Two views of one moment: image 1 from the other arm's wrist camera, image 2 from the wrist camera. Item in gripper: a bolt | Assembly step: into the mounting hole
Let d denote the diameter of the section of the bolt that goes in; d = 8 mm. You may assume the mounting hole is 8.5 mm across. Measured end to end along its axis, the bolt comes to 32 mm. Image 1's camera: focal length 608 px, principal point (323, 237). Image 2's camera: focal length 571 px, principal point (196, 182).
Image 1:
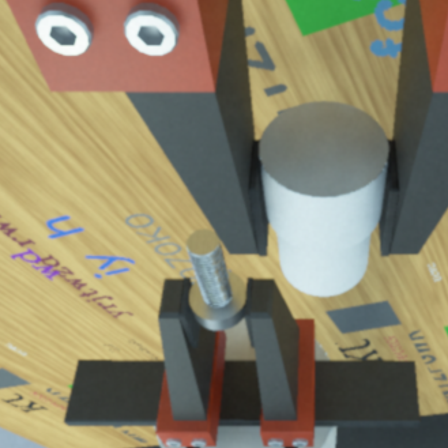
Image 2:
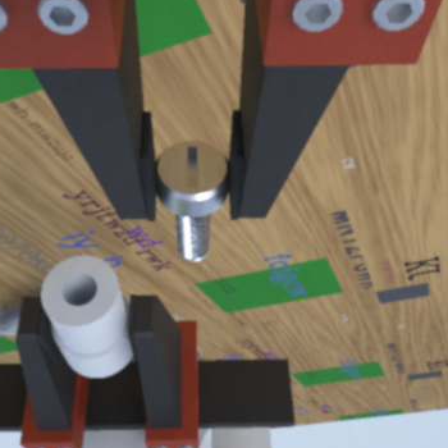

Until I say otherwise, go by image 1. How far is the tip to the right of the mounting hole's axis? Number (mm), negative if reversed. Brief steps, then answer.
Tip at (202, 242), mounting hole at (323, 257)
Gap along the axis ≈ 5.7 mm
Pushed straight in, it lands at (198, 227)
Its miss has a component of 119.4 px left
Scale that way ≈ 4.62 px/mm
Offset = 119.4 / 4.62 = 25.8 mm
Answer: -25.8
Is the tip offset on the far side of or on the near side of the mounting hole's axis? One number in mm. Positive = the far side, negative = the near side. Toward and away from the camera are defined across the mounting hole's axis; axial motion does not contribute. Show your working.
Image 1: tip at (202, 242), mounting hole at (323, 257)
Image 2: tip at (193, 247), mounting hole at (79, 289)
Let g be the gap along the axis, d the offset away from image 1's camera, and s the offset to the right in image 1
s ≈ -25.8 mm
In image 1 it looks -3.6 mm out along the axis: 0.53 g - 0.83 d - 0.16 s = -3.6
In image 2 it looks -1.6 mm out along the axis: 0.46 g + 0.72 d + 0.52 s = -1.6
Solving: g = 5.6 mm, d = 12.9 mm
Answer: 12.9
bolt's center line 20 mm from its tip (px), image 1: (215, 284)
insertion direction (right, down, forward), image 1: [0.00, -0.56, -0.83]
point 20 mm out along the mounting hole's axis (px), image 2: (63, 249)
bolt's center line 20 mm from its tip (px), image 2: (192, 201)
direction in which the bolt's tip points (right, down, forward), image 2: [0.00, 0.59, 0.81]
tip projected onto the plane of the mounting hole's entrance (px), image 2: (193, 258)
